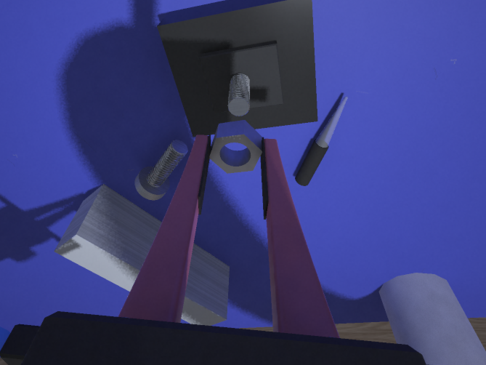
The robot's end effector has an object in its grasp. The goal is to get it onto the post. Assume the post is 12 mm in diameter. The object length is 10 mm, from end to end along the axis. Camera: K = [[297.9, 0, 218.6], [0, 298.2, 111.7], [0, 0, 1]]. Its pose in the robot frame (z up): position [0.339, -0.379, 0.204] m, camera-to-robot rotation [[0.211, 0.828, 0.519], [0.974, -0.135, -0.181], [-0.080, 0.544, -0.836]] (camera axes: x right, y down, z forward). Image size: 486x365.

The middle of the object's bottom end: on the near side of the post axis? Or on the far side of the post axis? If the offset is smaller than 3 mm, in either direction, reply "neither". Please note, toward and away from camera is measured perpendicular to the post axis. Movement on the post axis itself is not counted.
Near side
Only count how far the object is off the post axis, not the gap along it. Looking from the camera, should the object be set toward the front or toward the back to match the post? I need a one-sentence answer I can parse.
It should be set toward the back.
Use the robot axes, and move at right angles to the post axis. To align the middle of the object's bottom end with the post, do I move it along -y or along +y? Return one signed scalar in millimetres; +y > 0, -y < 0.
-0.5
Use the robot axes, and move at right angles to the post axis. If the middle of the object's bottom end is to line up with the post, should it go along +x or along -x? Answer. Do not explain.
+x
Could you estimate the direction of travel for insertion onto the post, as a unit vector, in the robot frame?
[0.00, 0.00, -1.00]
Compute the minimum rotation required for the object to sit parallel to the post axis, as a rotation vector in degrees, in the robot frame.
[-1, 1, 0]
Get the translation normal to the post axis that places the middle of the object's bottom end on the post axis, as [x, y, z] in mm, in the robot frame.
[4.1, -0.5, 0.0]
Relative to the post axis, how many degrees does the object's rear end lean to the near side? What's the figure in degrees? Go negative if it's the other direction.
0
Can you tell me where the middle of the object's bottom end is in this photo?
(236, 139)
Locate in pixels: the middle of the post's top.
(238, 107)
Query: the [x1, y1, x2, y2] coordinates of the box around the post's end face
[228, 98, 249, 116]
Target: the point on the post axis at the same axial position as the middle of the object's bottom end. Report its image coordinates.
(236, 146)
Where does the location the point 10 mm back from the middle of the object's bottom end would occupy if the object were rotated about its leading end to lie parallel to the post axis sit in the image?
(235, 154)
